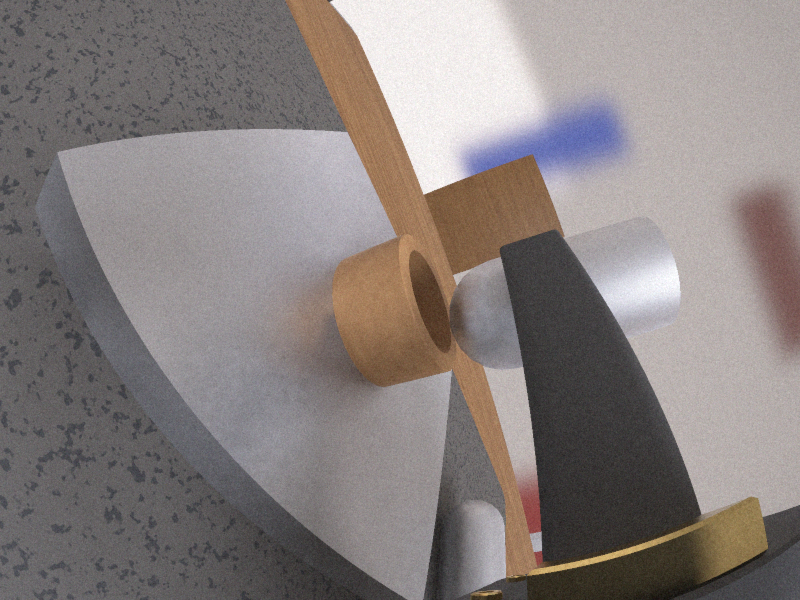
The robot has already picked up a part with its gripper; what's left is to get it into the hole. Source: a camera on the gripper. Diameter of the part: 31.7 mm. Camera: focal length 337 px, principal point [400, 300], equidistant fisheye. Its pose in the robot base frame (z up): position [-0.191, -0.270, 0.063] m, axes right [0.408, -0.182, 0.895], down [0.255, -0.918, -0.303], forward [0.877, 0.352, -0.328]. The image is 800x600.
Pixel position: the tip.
[453, 327]

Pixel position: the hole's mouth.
[432, 301]

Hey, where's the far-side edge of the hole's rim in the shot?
[443, 299]

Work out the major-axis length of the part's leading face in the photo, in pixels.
21 px

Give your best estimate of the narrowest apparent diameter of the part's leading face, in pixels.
5 px

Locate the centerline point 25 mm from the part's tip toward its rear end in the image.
[535, 305]

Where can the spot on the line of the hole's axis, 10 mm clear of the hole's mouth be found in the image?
[462, 291]

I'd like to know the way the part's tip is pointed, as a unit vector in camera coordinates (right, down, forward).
[-0.90, 0.26, 0.36]

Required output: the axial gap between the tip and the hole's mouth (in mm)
4 mm

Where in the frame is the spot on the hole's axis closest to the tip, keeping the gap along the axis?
[445, 296]

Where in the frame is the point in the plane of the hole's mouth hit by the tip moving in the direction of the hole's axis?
[439, 331]

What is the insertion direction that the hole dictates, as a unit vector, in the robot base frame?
[0.00, 0.00, -1.00]

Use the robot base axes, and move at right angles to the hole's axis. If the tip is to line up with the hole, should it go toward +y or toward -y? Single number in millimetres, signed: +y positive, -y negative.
+10

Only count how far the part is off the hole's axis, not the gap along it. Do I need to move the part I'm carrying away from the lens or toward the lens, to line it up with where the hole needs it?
I need to move it away from the lens.

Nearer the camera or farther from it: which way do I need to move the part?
Farther from it.

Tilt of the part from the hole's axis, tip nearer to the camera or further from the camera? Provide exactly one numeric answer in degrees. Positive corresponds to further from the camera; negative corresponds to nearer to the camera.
+1

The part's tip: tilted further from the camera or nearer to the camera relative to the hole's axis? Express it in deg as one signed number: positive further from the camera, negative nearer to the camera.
+1

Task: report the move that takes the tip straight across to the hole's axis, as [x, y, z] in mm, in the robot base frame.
[0.1, 10.0, 0.0]

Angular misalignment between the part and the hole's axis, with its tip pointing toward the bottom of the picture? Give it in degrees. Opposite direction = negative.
-2

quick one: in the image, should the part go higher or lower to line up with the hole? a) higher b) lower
a

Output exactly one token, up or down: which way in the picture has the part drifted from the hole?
down

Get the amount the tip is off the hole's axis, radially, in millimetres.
10 mm
